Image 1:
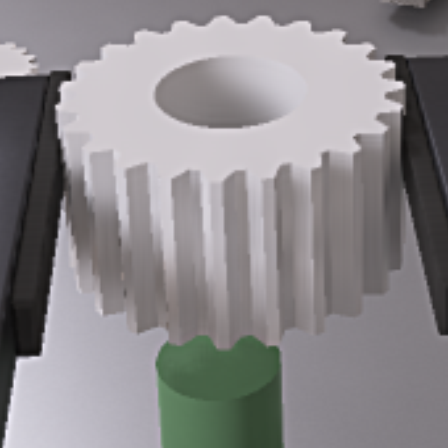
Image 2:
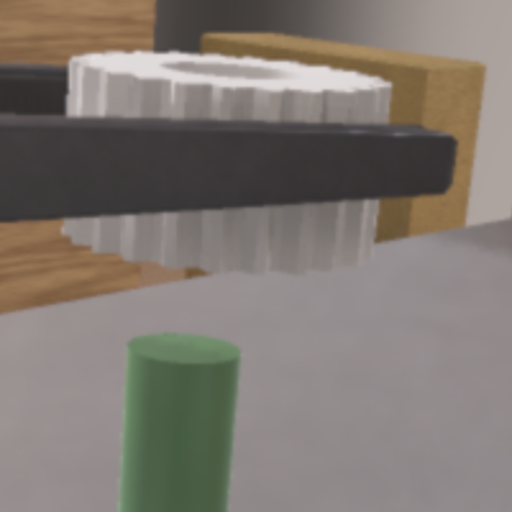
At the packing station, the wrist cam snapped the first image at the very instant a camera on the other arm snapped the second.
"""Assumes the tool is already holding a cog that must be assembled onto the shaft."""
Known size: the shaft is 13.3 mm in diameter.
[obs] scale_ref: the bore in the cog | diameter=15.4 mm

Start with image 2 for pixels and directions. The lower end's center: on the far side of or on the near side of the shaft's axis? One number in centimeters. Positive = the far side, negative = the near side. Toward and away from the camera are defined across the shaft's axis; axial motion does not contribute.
-0.11
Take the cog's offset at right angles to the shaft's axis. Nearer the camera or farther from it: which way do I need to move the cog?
Farther from it.
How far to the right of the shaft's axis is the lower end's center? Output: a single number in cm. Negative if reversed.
0.30
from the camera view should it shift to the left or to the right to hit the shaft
to the left
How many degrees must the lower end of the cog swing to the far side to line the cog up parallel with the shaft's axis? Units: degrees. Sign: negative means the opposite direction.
0.0
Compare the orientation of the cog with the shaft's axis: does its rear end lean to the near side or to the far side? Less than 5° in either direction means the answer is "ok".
ok
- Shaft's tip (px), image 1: (218,360)
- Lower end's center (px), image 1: (237,245)
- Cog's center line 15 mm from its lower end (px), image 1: (231,120)
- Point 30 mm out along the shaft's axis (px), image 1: (206,113)
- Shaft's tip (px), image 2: (184,348)
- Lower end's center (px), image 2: (218,240)
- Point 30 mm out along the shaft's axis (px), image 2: (202,80)
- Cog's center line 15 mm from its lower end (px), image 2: (228,103)
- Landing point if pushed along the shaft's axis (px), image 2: (209,352)
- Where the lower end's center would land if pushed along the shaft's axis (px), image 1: (241,347)
